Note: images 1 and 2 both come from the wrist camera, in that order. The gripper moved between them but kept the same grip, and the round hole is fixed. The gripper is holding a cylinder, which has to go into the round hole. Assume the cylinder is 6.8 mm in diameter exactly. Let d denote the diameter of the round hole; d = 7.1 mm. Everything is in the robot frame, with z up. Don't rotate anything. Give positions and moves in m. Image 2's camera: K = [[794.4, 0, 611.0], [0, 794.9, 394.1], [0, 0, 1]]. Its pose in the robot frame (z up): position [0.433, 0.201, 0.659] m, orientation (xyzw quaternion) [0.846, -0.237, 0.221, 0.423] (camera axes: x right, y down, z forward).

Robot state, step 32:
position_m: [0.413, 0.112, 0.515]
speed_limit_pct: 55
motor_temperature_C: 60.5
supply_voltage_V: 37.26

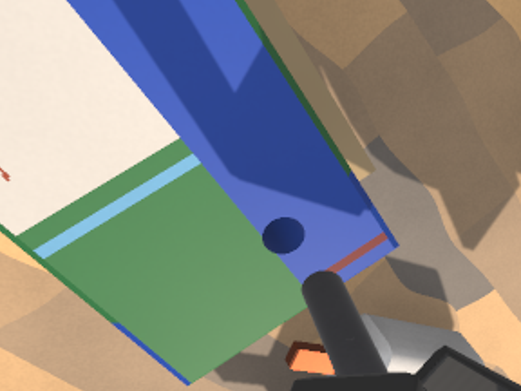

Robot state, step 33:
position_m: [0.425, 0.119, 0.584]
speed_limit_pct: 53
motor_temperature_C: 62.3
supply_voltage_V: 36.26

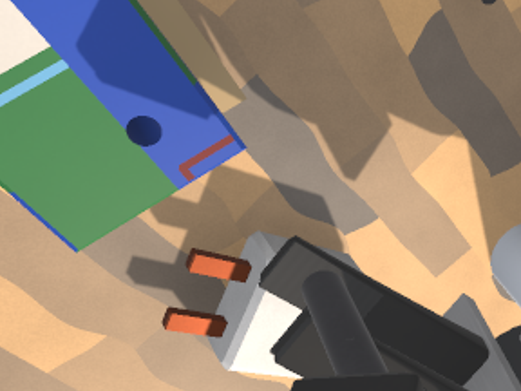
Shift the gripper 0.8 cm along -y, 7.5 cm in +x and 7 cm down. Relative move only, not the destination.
[0.075, -0.008, -0.070]
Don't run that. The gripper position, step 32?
[0.413, 0.112, 0.515]
